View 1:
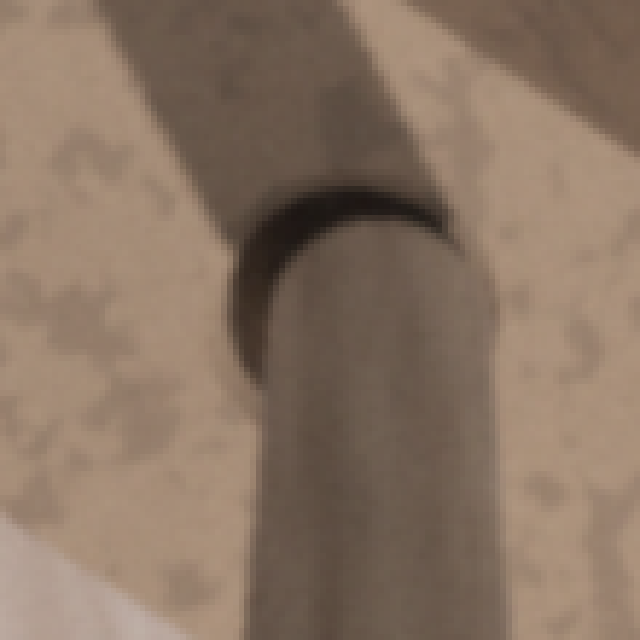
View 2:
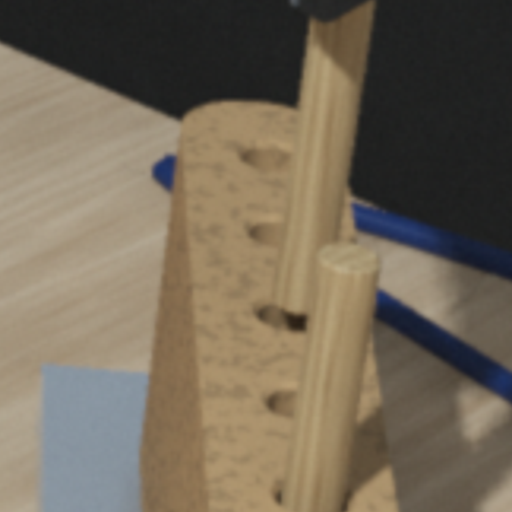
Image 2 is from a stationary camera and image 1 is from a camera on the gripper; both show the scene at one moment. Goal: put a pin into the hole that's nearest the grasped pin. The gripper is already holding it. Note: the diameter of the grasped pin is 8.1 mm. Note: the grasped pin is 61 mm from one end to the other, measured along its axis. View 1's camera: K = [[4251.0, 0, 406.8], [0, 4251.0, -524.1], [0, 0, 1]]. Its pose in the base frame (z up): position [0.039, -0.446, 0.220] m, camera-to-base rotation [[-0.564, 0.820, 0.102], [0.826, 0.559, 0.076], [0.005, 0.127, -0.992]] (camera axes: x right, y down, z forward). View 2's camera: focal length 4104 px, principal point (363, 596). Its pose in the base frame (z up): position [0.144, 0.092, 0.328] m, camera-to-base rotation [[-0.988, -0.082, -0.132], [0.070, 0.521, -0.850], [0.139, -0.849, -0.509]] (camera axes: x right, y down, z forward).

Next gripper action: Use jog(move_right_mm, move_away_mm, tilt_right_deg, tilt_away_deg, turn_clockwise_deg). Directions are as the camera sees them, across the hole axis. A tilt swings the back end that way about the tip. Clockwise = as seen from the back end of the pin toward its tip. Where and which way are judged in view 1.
jog(-1.1, 0.4, 0, 0, 0)
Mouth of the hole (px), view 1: (350, 314)
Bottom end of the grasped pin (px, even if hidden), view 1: (379, 324)
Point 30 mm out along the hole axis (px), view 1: (342, 634)
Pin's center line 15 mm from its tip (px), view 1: (379, 470)
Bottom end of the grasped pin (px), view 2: (300, 302)
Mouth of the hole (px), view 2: (291, 313)
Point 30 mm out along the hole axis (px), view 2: (320, 117)
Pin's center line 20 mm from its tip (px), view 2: (319, 173)
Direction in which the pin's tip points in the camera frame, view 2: [-0.14, 0.85, 0.51]
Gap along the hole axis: 2 mm
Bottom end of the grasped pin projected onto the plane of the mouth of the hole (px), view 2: (298, 316)
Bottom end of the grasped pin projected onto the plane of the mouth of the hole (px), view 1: (379, 305)
